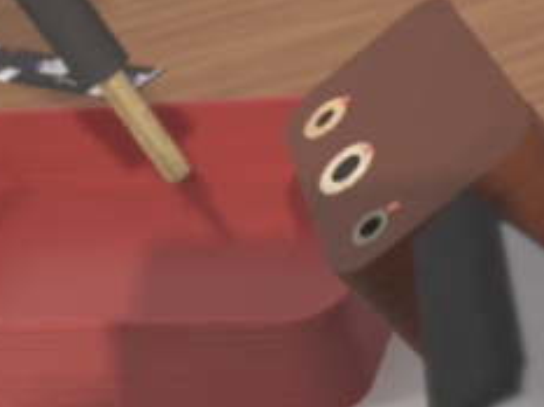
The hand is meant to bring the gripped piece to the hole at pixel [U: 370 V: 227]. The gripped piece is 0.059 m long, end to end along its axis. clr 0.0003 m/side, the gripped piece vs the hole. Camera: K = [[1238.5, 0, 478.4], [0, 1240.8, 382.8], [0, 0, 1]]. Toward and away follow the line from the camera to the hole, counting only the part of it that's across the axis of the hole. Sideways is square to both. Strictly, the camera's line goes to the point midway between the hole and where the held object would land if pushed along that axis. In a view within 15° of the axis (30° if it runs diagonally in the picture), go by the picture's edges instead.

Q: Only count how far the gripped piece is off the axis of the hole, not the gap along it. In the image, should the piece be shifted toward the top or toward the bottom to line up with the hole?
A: Toward the top
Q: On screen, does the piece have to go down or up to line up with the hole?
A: Up
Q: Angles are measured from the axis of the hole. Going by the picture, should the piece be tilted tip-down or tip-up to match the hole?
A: tip-up
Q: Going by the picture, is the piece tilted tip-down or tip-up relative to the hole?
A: tip-down
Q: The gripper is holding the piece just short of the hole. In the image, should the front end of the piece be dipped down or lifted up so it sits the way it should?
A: up
